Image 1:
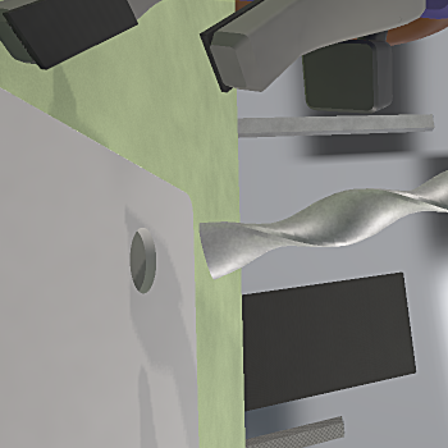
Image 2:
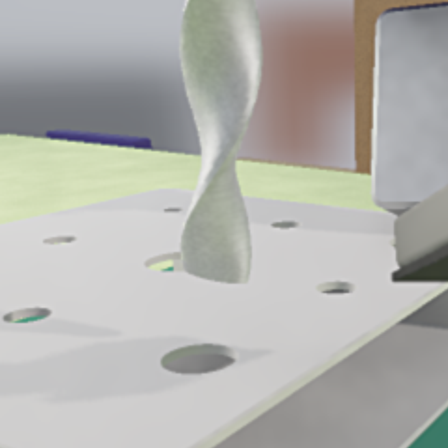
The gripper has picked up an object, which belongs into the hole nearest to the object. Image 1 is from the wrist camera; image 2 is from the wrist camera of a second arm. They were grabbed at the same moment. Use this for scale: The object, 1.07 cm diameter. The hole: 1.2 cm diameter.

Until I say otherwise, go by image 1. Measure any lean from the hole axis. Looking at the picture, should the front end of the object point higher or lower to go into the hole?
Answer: higher
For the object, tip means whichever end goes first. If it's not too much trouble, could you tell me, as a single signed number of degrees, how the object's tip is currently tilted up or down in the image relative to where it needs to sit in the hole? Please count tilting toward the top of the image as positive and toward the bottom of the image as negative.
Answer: -8°
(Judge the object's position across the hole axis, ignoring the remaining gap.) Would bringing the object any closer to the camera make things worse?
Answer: Yes
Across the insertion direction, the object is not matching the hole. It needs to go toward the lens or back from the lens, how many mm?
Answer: Back from the lens, 6 mm.
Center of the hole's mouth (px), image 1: (144, 260)
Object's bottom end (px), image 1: (207, 251)
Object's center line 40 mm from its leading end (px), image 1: (418, 199)
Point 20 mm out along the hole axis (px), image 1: (262, 246)
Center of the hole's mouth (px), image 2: (199, 358)
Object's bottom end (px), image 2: (215, 275)
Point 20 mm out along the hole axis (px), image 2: (183, 227)
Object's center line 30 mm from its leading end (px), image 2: (221, 56)
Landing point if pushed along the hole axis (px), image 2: (223, 345)
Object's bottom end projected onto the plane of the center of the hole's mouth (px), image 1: (130, 260)
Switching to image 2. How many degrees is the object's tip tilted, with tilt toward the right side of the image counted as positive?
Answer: -7°
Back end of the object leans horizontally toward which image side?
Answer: Right
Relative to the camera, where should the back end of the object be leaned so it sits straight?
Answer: Away from the camera
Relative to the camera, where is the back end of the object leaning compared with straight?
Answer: Toward the camera
